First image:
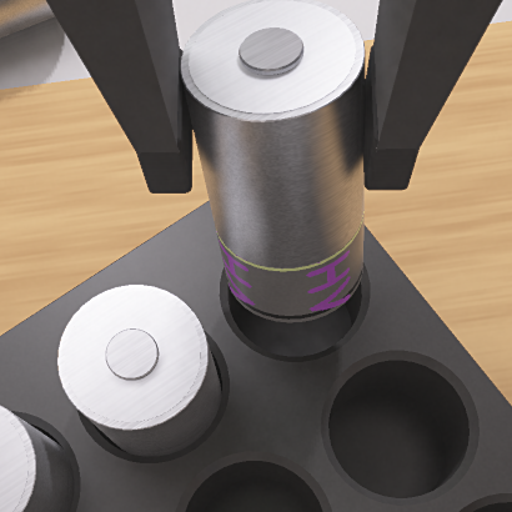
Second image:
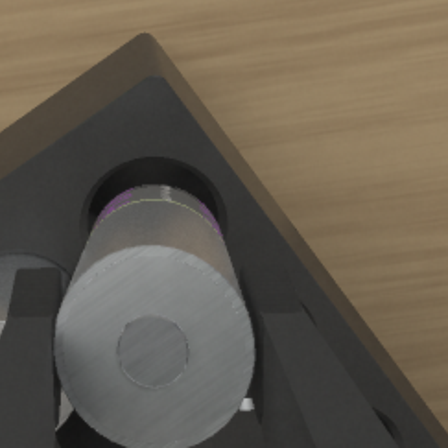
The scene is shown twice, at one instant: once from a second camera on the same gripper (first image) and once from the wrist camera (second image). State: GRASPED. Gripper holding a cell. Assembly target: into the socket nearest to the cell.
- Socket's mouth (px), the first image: (294, 289)
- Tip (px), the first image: (294, 266)
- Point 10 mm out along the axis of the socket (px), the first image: (295, 274)
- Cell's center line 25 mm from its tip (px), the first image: (286, 194)
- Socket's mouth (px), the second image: (153, 226)
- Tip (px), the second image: (156, 252)
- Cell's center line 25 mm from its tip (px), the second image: (155, 283)
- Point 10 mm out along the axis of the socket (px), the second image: (156, 245)
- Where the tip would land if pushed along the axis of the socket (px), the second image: (152, 224)
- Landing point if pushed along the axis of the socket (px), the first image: (293, 287)
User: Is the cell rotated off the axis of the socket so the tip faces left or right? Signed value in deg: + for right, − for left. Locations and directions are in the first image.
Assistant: 5
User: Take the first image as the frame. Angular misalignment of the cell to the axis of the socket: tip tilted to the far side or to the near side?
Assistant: Near side
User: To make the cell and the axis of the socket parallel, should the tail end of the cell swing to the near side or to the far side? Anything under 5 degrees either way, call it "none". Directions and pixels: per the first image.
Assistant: Near side
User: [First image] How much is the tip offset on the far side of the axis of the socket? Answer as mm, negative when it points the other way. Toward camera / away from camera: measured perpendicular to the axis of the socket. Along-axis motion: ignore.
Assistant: 0.5
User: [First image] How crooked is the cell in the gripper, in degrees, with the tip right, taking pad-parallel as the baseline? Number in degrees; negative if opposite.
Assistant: 4
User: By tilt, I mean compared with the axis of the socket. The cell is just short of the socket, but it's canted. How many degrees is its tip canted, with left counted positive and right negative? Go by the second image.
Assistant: -2°
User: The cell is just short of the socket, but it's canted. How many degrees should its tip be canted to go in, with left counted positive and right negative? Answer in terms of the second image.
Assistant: +2°
